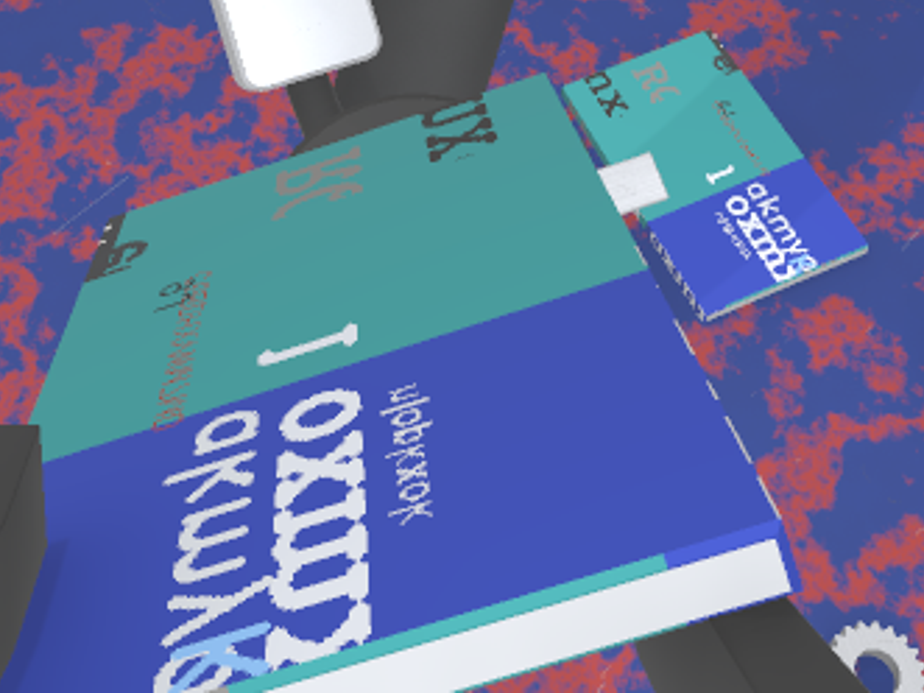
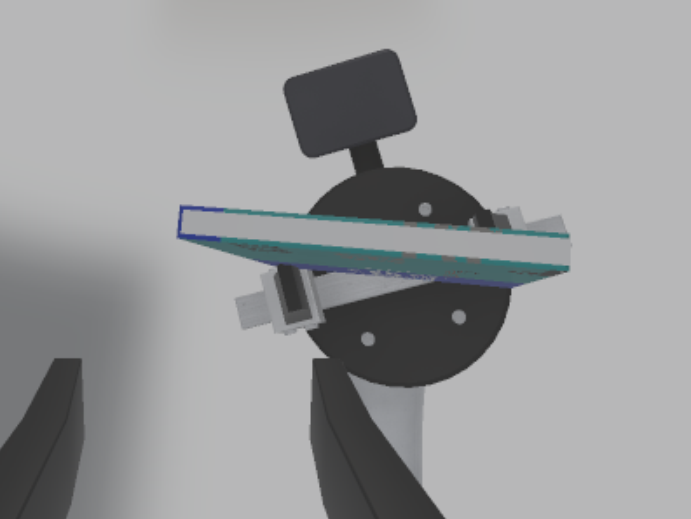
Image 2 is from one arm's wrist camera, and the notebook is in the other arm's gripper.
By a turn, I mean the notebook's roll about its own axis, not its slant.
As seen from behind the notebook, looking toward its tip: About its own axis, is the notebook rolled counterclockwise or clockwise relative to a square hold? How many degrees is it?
19.5 degrees counterclockwise
